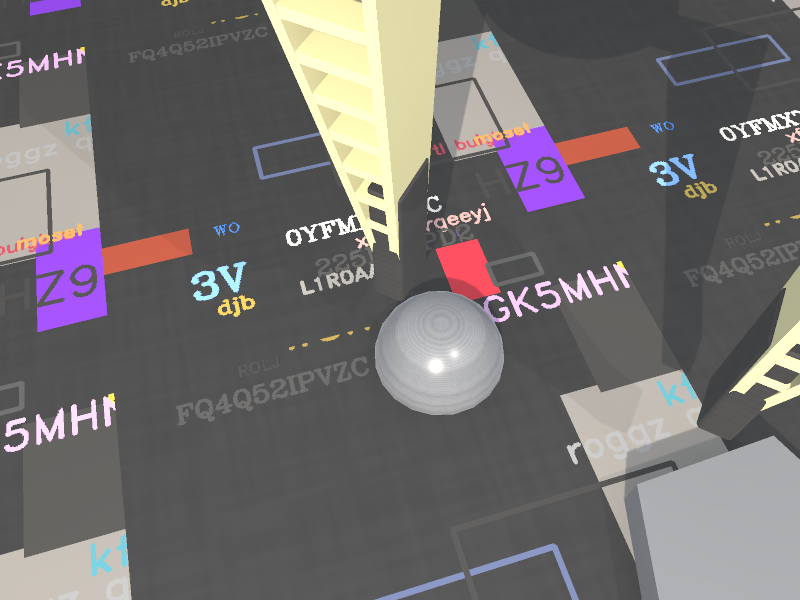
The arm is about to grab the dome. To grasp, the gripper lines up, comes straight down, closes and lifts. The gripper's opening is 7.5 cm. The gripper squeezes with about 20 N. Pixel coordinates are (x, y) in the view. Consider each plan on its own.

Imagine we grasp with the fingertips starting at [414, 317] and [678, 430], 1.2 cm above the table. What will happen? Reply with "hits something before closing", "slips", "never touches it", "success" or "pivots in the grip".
hits something before closing

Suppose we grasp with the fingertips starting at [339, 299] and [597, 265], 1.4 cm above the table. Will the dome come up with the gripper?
No
